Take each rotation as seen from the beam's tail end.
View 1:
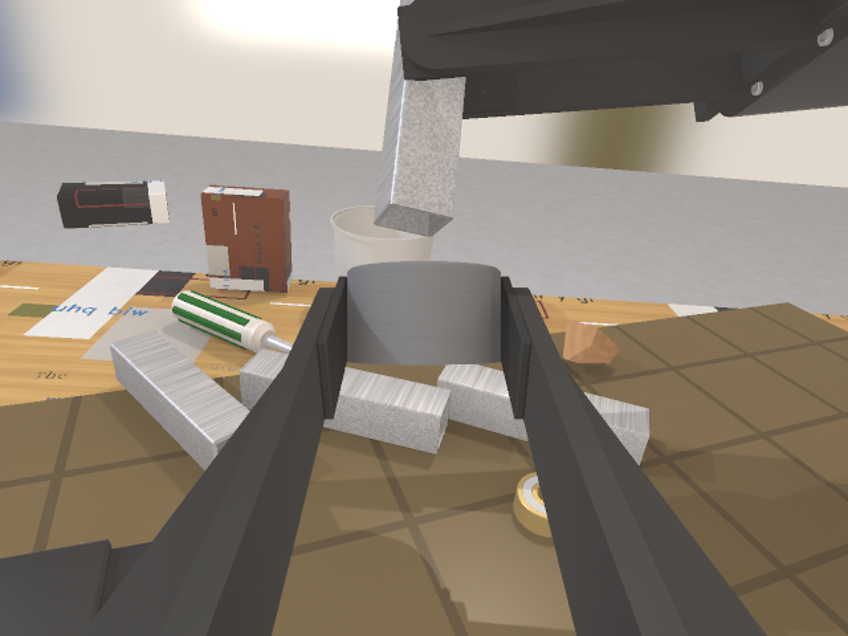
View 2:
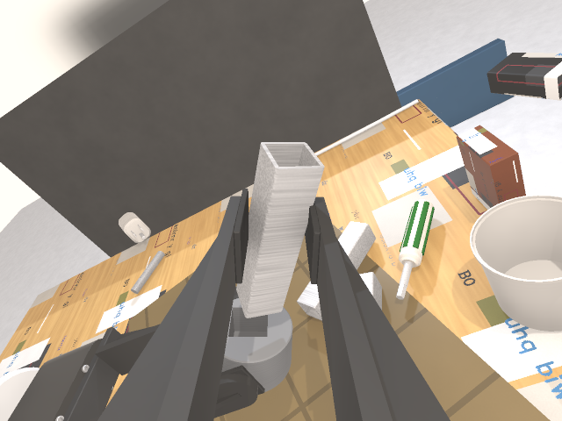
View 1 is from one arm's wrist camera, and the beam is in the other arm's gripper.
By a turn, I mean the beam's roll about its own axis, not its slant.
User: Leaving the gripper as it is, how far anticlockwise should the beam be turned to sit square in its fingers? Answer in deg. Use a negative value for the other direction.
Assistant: -19.6
